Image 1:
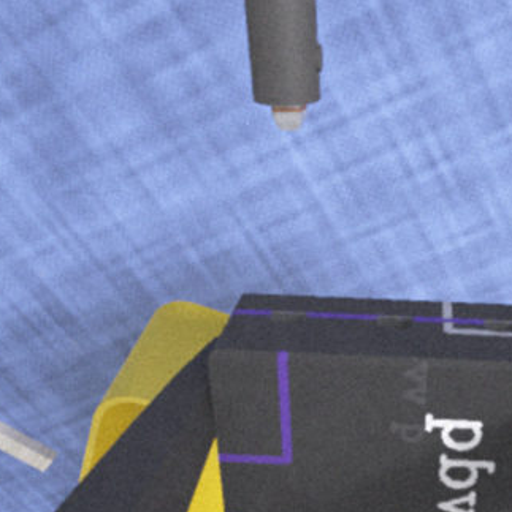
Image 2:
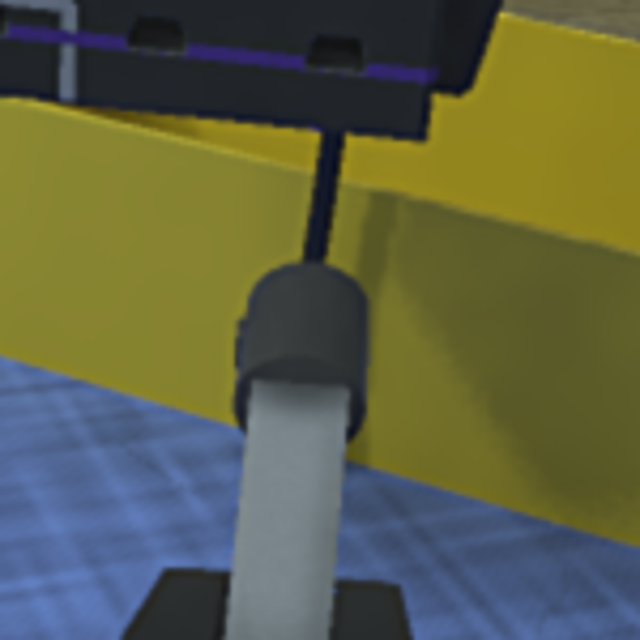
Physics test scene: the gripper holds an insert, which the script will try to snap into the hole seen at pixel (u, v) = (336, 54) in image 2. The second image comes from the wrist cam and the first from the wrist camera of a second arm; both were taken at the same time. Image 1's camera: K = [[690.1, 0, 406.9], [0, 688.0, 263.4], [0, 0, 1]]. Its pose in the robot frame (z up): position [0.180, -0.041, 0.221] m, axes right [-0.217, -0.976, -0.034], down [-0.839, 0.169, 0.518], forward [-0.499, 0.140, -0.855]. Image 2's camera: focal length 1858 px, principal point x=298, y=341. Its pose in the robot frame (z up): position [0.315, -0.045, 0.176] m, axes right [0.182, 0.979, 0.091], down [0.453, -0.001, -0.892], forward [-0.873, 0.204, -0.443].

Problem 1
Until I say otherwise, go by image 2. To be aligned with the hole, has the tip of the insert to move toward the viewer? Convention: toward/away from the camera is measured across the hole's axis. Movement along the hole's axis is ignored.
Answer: Yes

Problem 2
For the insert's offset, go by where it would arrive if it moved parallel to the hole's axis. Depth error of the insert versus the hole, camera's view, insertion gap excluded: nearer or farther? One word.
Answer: farther
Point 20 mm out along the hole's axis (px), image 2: x=326, y=128
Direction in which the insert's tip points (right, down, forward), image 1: [-0.01, 0.89, 0.45]
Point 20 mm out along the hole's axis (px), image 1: x=283, y=225

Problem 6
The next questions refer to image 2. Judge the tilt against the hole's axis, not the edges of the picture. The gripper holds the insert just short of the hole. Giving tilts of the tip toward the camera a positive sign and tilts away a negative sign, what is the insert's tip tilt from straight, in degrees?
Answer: -2°

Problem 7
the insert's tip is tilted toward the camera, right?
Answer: no
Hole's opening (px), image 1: x=287, y=317
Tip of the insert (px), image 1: x=289, y=129
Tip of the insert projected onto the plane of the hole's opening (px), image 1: x=295, y=293
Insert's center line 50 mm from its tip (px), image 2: x=283, y=573
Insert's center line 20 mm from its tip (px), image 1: x=281, y=20
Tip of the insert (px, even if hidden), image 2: x=310, y=283
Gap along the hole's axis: 35.8 mm
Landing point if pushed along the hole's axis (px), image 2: x=330, y=134
